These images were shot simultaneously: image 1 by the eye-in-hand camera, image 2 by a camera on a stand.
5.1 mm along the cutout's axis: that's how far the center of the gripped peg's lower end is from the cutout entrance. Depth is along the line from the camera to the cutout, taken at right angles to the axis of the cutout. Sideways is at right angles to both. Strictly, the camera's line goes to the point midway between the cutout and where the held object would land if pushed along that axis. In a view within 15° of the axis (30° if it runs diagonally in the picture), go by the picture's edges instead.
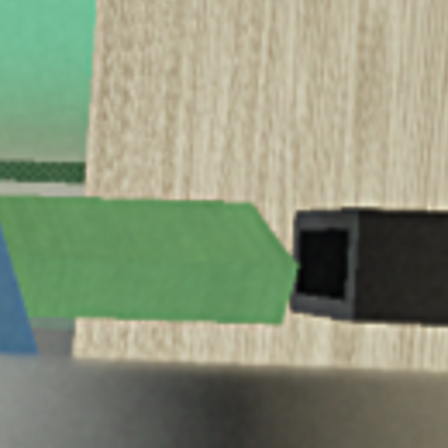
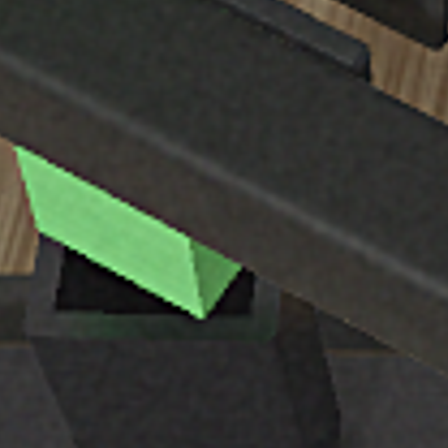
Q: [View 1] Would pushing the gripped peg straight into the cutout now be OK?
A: No. Tilt the gripped peg's rear end 4 degrees away from the camera, pivoting on its leading end. Turn it 27 degrees counterclockwise, as seen from its rear end. Then guide it straight in.
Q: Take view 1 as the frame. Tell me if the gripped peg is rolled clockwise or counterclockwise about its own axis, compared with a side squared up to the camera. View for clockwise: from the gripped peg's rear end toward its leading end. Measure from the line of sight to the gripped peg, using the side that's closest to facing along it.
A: Clockwise
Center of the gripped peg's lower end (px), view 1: [266, 261]
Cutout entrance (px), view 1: [321, 263]
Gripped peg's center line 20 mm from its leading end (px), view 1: [62, 254]
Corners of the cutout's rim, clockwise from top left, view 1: [299, 228], [350, 227], [345, 301], [295, 294]
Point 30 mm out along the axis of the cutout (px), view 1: [10, 249]
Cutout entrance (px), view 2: [158, 271]
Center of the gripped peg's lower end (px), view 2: [147, 238]
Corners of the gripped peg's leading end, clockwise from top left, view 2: [92, 159], [255, 246], [203, 319], [38, 229]
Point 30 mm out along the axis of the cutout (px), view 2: [81, 49]
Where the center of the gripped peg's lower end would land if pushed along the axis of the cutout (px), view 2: [158, 272]
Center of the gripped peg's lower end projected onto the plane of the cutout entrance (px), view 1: [321, 263]
